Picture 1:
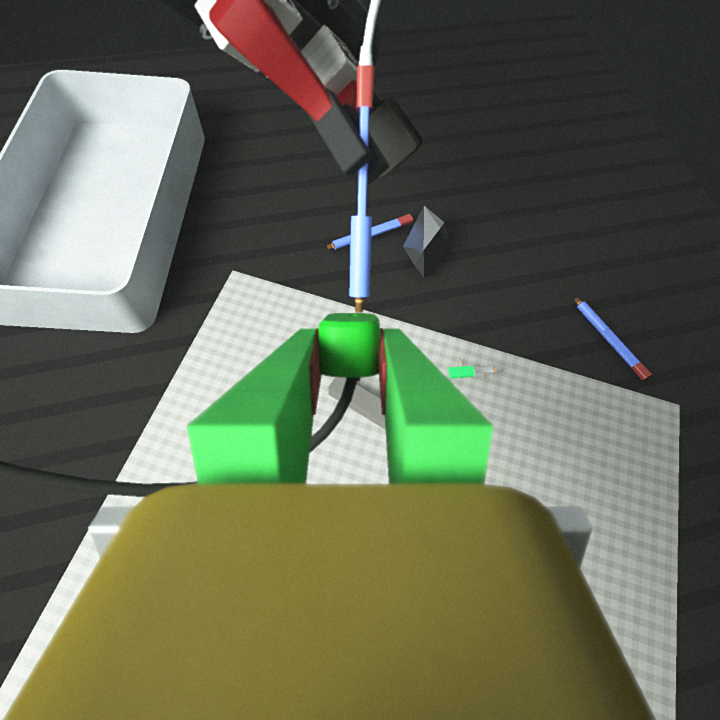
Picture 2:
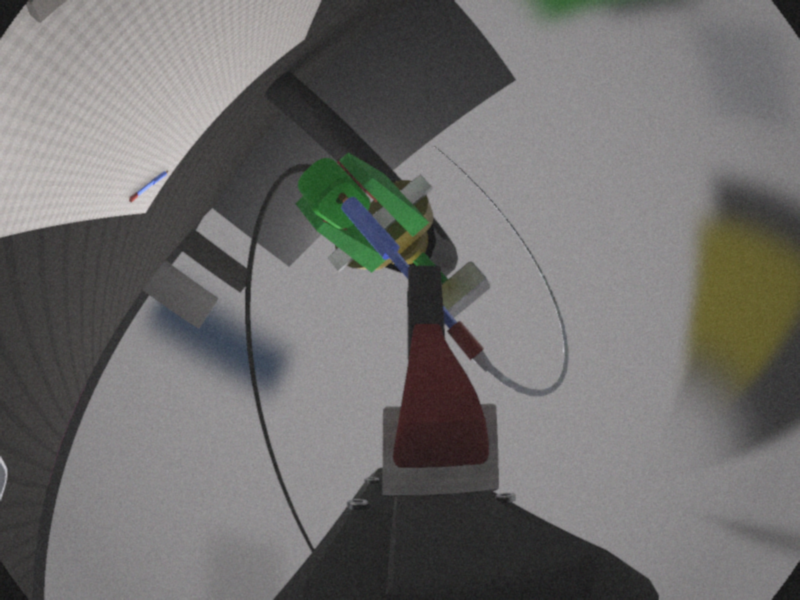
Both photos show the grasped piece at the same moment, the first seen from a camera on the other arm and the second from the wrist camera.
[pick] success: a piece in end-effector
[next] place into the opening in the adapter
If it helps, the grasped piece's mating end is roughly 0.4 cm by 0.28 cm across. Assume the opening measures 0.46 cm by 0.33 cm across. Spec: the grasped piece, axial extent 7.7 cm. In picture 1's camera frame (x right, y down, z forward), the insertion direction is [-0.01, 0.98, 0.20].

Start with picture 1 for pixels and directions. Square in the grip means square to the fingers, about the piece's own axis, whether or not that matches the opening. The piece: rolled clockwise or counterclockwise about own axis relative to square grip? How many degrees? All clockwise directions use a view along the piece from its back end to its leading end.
Can't tell exactly from this view: somewhere between 15 degrees counterclockwise and 51 degrees counterclockwise. A closer look or another angle would help.
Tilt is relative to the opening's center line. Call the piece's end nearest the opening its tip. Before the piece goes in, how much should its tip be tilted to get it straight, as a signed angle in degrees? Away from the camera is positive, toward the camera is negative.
-3°
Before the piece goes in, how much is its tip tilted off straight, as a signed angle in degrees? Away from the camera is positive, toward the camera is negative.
+3°
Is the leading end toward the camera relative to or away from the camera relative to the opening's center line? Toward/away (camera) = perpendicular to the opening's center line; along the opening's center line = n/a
Away
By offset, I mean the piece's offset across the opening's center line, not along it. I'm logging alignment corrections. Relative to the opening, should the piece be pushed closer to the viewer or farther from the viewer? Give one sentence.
It should be pushed closer to the viewer.
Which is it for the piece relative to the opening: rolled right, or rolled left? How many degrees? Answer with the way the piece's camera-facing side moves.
Can't tell exactly from this view: probably between 3 degrees left and 33 degrees right. I'd look again from closer, or from another side.
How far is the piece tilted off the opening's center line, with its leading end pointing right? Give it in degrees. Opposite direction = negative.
-1
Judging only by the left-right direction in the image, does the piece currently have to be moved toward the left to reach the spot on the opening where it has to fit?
Yes
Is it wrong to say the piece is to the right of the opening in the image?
No
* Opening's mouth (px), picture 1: (353, 315)
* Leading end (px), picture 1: (359, 311)
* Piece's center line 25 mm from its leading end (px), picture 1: (361, 239)
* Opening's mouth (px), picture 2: (340, 200)
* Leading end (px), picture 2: (341, 195)
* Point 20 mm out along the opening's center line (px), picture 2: (366, 232)
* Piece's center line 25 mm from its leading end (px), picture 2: (378, 237)
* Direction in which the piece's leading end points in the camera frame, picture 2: [-0.61, -0.75, 0.27]
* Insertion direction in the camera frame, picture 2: [-0.57, -0.76, 0.31]
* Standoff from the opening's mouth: 1.0 mm
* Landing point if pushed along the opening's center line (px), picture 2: (340, 194)
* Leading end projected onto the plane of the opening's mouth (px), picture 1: (359, 314)
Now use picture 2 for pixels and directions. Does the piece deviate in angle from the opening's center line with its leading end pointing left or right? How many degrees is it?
2 degrees left
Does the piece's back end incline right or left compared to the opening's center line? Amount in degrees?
2 degrees right
